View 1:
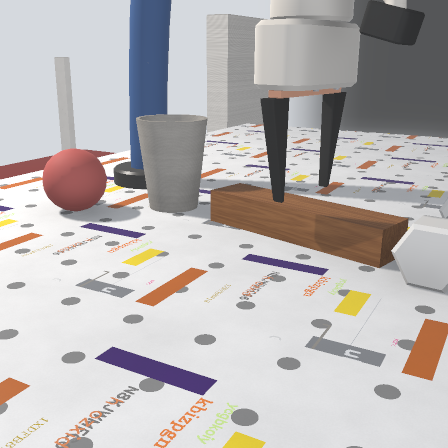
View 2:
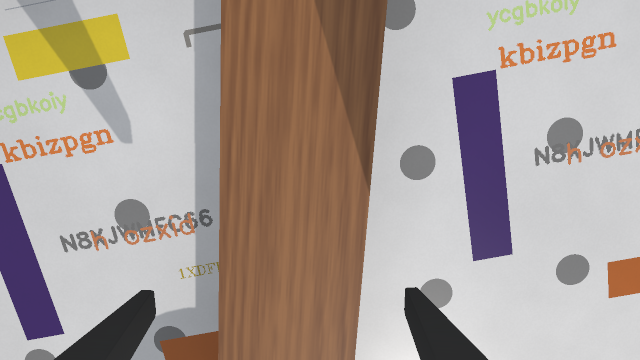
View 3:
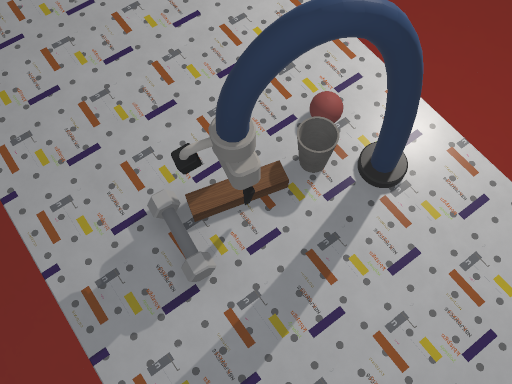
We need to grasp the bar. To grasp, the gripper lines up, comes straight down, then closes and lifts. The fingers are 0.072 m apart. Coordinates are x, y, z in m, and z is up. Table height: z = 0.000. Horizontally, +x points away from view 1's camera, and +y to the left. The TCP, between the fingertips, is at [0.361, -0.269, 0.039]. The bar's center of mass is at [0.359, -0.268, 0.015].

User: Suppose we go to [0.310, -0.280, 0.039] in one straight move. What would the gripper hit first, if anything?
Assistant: Nothing
